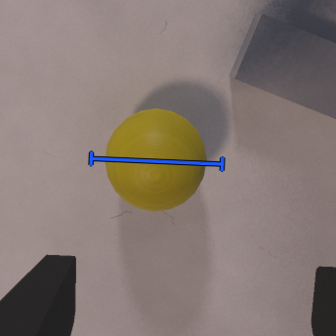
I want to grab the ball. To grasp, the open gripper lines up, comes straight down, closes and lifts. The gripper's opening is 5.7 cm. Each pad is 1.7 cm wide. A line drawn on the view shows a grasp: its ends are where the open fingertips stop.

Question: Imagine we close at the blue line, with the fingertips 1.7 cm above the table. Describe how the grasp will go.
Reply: It's held firmly, and lifts cleanly.
